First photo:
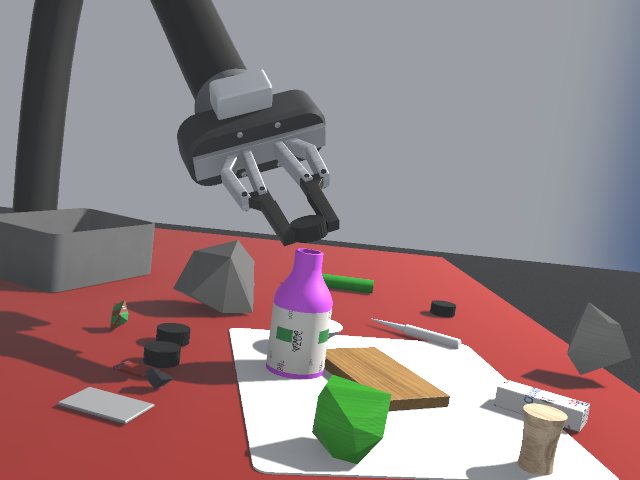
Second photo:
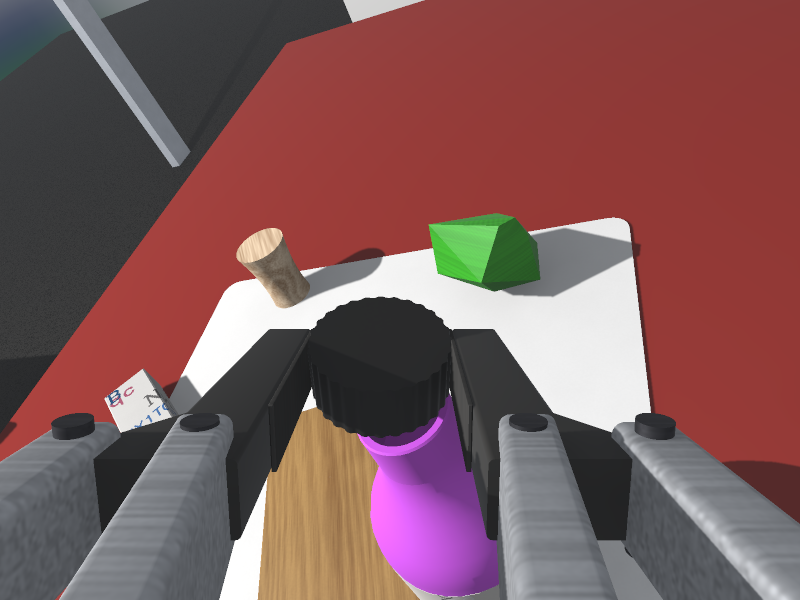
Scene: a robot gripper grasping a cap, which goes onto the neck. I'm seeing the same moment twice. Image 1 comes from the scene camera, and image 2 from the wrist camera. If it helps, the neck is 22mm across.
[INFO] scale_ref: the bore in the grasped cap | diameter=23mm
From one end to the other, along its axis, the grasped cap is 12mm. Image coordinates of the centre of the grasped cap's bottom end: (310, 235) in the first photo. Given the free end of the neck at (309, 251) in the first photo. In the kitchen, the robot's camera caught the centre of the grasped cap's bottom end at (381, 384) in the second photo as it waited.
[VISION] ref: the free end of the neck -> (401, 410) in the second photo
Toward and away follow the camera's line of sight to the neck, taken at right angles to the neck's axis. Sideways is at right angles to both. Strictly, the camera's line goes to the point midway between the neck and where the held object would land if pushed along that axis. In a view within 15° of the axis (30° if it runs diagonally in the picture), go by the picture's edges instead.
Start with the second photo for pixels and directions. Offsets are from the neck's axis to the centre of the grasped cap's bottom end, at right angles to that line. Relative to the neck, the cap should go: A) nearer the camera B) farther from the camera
B
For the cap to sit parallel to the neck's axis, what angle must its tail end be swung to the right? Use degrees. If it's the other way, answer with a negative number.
-21
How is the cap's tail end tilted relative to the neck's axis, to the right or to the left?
right
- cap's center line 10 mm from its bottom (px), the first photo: (307, 223)
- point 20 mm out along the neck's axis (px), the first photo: (312, 226)
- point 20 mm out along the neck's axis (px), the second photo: (365, 352)
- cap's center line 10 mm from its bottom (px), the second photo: (380, 347)
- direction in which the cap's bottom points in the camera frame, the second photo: [0.00, 0.80, 0.61]
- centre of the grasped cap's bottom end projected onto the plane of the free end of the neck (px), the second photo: (402, 418)
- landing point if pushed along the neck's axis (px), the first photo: (308, 250)
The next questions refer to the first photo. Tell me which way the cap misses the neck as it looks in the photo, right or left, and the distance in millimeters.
Left, 0.8 millimeters
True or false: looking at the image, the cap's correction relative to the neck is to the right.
True
